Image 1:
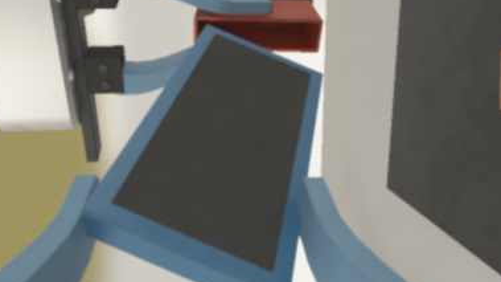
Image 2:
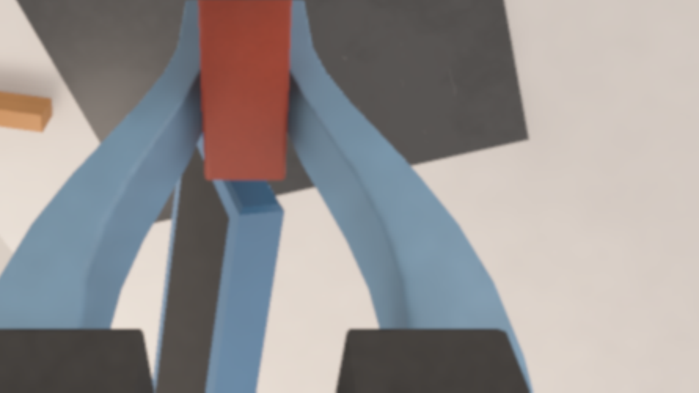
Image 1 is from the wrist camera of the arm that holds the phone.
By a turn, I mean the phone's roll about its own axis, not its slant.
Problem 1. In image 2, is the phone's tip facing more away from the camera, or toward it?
Toward
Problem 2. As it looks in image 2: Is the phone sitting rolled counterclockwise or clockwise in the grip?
Counterclockwise
